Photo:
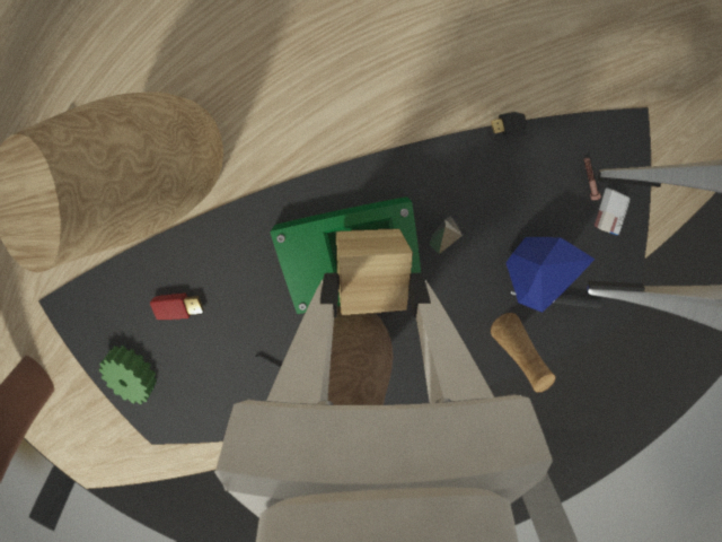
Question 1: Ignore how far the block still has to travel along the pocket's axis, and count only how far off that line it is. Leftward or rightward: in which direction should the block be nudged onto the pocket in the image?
Leftward
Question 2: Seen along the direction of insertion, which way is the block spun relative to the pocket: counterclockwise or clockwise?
It's spun clockwise.
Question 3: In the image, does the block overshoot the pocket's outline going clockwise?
Yes.
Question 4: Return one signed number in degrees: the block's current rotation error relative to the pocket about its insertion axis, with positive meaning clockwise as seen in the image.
11
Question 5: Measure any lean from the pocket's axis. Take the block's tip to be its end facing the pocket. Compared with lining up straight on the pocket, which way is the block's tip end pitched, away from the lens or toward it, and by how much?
Toward the lens, 6°
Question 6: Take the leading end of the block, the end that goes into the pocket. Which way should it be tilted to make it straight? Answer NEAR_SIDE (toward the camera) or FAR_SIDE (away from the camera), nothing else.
FAR_SIDE
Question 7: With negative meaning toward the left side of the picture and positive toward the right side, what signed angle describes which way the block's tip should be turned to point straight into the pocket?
+2°
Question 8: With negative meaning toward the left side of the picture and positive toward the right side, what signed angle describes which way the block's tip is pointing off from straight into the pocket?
-2°
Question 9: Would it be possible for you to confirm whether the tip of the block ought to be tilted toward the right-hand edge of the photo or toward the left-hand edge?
It ought to be tilted toward the right-hand edge.
